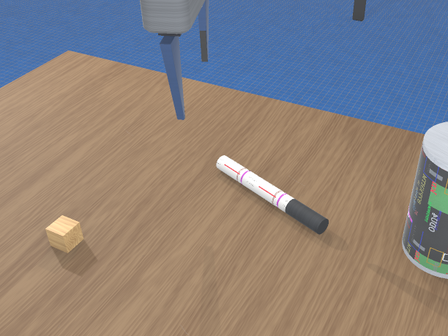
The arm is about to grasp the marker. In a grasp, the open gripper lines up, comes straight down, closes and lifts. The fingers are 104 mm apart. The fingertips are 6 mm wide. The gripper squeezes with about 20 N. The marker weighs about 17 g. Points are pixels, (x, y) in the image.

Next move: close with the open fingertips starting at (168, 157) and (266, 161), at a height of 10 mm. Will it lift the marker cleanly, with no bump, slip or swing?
No
